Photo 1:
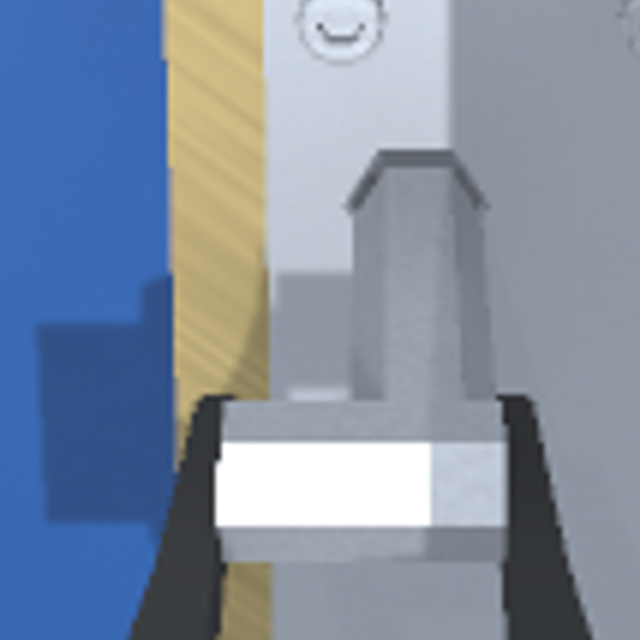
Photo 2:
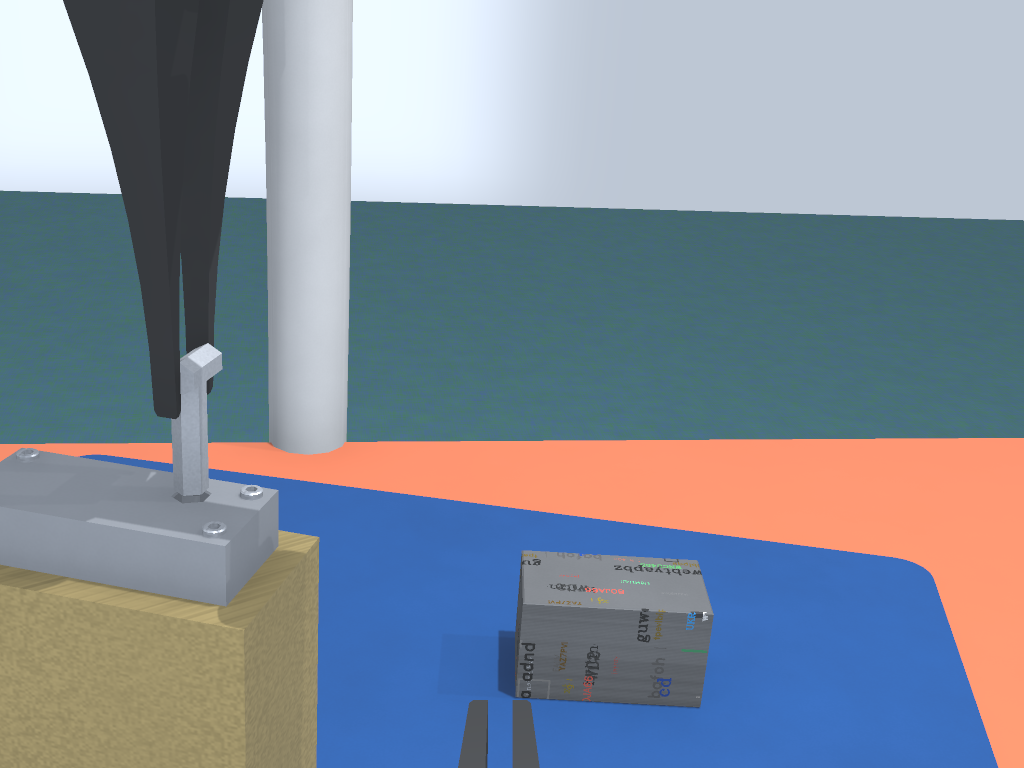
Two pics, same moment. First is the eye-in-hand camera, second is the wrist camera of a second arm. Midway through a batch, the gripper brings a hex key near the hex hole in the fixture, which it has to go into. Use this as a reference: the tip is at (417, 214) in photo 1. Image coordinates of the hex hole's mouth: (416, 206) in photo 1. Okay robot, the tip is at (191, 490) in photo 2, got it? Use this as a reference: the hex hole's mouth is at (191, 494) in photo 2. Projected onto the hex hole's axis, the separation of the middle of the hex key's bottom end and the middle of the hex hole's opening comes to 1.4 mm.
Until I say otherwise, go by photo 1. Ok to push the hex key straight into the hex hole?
Yes. It's lined up and straight, so push it straight in.
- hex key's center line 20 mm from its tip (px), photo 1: (421, 359)
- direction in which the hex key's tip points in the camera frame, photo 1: [0.00, -0.29, 0.96]
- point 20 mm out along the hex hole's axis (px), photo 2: (189, 426)
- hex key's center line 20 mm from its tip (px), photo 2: (189, 422)
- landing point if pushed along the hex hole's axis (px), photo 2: (191, 495)
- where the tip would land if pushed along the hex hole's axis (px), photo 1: (417, 206)
